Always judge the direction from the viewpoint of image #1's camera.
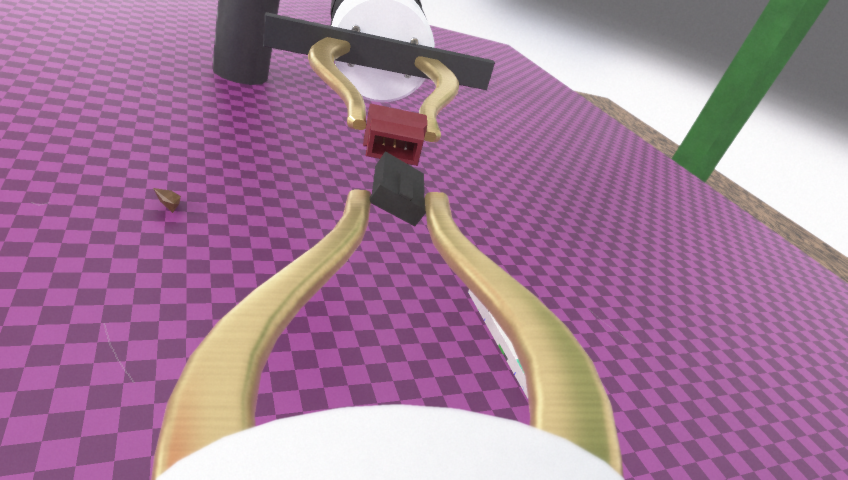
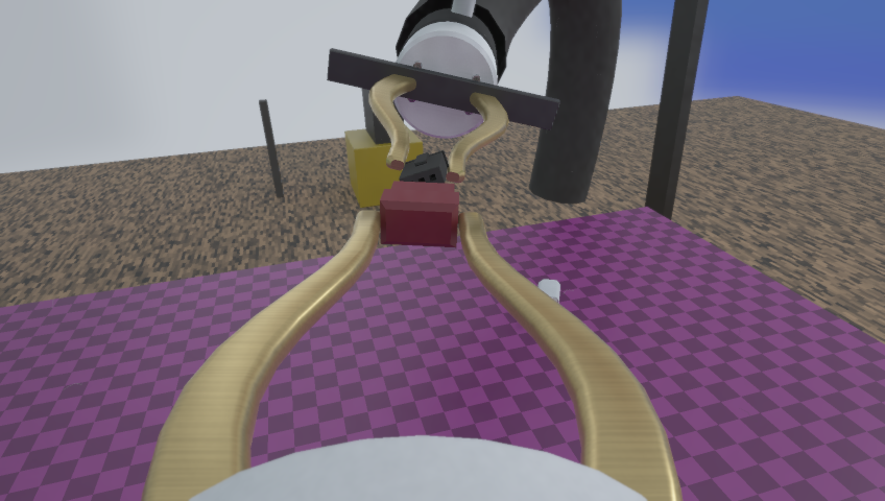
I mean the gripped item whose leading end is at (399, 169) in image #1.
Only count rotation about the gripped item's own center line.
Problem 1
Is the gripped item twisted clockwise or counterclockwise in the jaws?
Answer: clockwise
